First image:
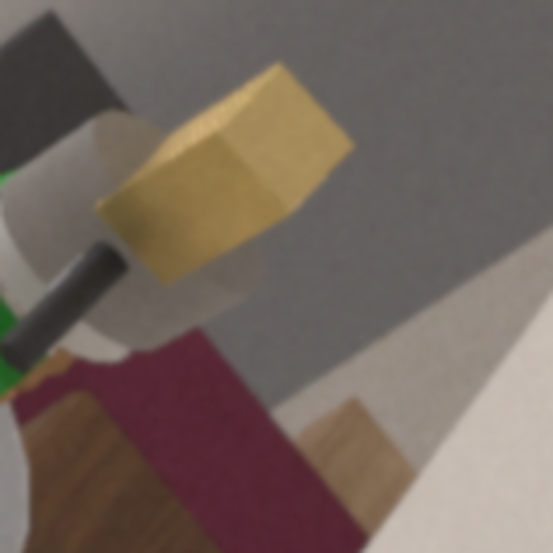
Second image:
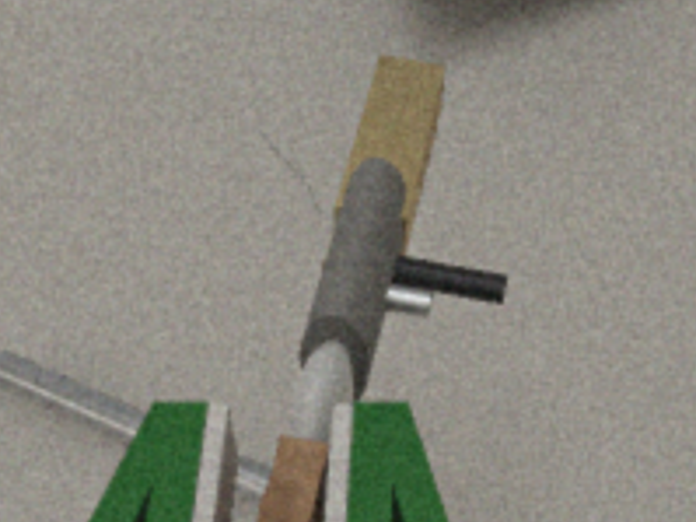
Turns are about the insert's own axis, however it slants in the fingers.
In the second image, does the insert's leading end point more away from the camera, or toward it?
Away
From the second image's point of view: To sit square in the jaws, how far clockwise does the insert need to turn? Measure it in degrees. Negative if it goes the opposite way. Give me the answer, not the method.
-4
